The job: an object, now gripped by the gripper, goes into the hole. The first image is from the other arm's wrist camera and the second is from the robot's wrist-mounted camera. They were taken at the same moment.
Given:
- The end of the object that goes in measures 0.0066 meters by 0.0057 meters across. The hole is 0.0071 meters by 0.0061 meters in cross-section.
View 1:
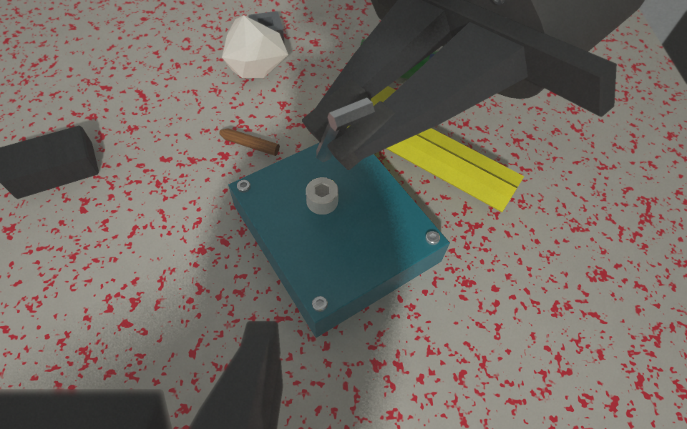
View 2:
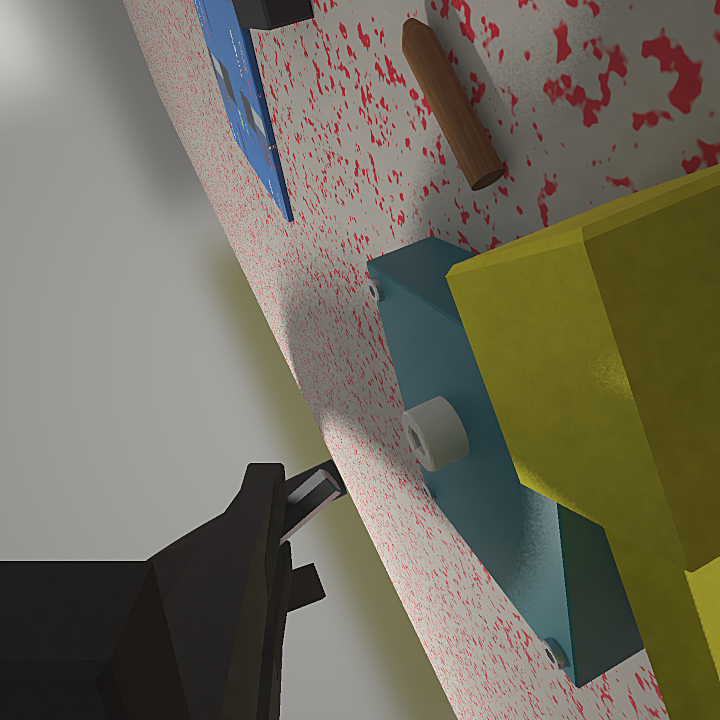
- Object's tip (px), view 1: [323, 155]
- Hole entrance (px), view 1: [322, 189]
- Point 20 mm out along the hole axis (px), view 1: [321, 160]
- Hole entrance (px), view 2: [416, 442]
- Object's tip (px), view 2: [331, 479]
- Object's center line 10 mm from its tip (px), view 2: [294, 512]
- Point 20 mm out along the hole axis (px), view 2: [331, 482]
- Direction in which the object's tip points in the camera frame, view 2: [0.76, -0.65, 0.01]
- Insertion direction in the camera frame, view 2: [0.90, -0.39, 0.20]
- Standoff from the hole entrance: 19.9 mm
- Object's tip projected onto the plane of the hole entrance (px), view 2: [418, 439]
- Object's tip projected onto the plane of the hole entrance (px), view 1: [323, 184]
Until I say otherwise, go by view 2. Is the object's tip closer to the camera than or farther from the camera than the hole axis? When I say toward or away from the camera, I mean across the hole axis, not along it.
Closer
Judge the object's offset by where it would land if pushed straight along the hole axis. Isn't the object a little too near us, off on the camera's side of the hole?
Yes
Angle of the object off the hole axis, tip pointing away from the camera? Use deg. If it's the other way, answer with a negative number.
-13.5
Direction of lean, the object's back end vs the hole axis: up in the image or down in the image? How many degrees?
Down, 15.4 degrees
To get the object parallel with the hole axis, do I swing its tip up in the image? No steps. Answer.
No
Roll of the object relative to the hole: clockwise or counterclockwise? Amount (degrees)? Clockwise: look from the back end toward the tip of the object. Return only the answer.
Clockwise, 2.0 degrees
